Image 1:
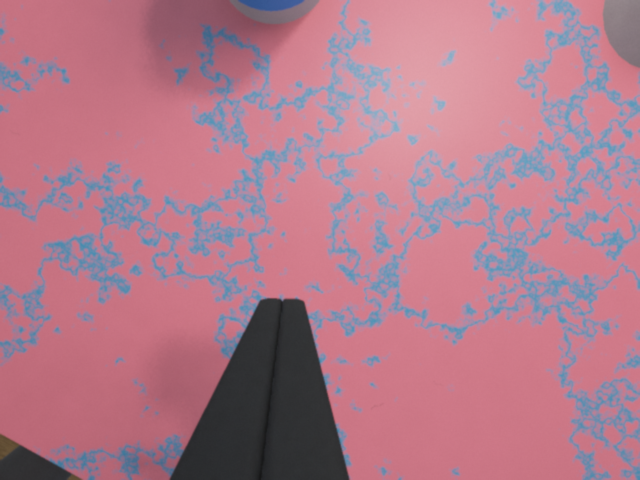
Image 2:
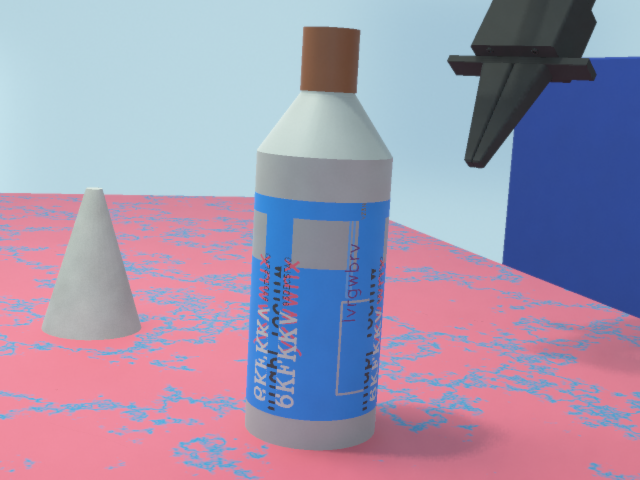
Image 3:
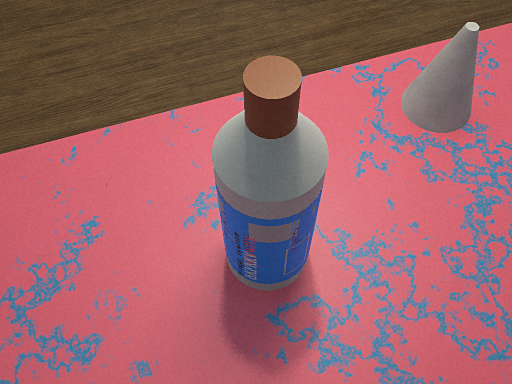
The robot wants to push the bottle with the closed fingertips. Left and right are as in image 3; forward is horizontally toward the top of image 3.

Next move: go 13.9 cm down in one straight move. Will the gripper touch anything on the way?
Yes
